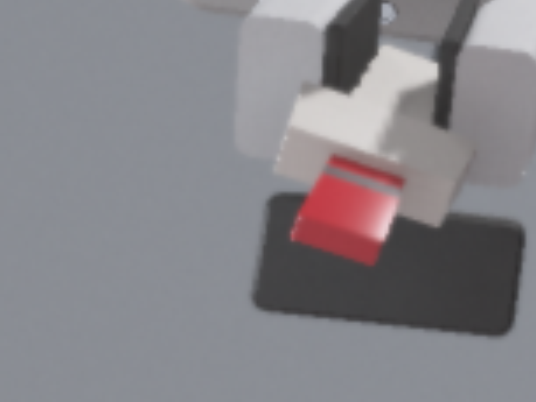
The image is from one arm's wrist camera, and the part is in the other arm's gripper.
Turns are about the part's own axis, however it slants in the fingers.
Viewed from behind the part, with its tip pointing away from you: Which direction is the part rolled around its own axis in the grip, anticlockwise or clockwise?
anticlockwise
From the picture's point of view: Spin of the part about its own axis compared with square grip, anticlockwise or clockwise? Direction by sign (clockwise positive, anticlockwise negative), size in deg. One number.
13
